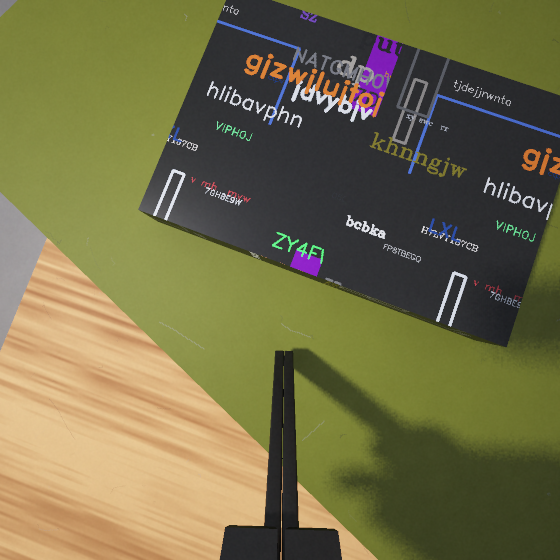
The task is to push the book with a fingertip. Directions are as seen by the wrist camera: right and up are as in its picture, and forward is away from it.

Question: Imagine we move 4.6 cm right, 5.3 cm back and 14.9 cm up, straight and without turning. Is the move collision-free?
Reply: Yes.

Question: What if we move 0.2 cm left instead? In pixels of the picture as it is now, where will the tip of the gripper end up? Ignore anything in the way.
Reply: [279, 357]

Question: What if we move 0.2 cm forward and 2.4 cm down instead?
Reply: [284, 396]

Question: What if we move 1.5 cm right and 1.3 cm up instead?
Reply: [309, 335]
